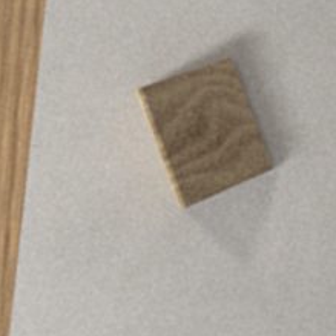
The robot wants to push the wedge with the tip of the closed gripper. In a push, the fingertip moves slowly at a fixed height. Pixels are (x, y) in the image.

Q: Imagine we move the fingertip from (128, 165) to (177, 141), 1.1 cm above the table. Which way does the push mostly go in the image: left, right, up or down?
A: right

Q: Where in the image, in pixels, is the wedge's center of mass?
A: (192, 134)

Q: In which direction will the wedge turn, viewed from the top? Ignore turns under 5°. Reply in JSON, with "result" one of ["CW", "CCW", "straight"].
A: {"result": "straight"}
